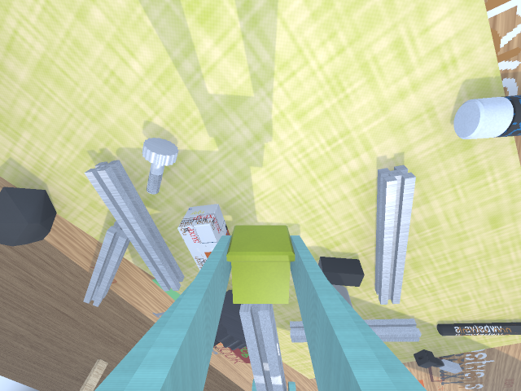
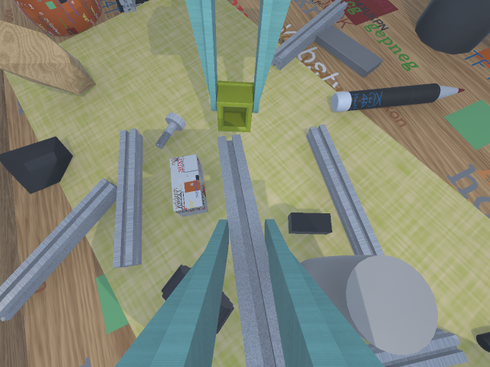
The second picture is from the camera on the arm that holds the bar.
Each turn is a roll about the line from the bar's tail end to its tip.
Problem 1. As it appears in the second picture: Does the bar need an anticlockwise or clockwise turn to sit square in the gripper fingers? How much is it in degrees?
0 degrees
